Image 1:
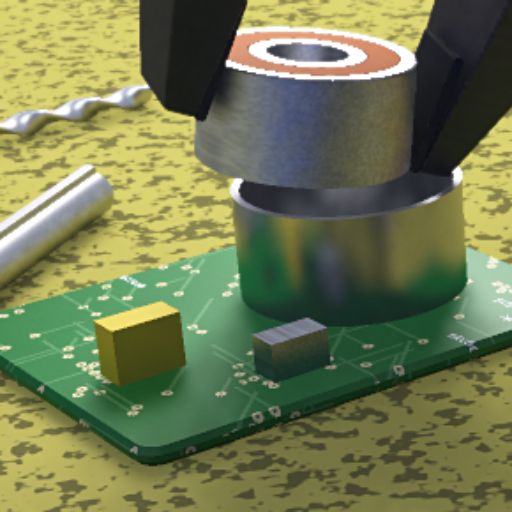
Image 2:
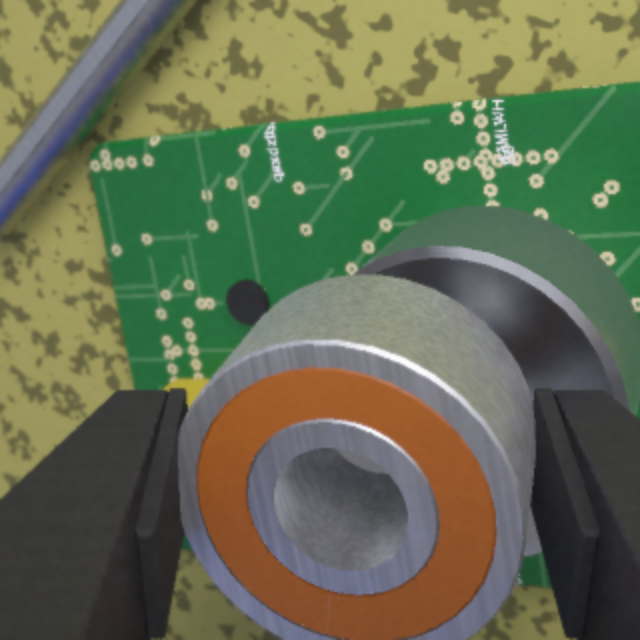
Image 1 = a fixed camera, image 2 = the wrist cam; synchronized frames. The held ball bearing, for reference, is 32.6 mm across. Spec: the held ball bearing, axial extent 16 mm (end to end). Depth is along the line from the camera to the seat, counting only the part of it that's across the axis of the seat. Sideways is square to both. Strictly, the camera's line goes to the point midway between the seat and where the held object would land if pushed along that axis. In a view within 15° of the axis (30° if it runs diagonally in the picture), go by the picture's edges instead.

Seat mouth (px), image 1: (346, 181)
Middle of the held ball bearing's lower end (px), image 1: (303, 156)
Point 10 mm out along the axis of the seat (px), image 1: (341, 117)
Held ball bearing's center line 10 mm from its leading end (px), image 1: (305, 91)
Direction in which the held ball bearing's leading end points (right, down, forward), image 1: [-0.08, 0.90, 0.43]
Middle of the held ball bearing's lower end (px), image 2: (378, 420)
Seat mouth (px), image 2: (456, 406)
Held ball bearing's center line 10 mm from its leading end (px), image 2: (355, 473)
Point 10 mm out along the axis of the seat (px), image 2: (428, 452)
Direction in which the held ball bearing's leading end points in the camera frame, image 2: [0.27, -0.25, 0.93]
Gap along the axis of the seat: 5.3 mm
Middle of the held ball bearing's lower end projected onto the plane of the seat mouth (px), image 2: (394, 398)
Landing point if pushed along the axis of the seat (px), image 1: (306, 190)
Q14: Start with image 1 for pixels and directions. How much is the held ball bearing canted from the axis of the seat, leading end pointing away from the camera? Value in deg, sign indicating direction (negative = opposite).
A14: -1
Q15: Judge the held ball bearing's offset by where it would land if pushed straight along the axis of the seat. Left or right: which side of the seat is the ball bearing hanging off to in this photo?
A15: left
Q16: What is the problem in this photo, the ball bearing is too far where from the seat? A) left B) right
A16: A
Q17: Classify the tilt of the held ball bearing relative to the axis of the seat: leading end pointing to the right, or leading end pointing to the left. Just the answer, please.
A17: Left
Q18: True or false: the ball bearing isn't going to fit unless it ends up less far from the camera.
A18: False
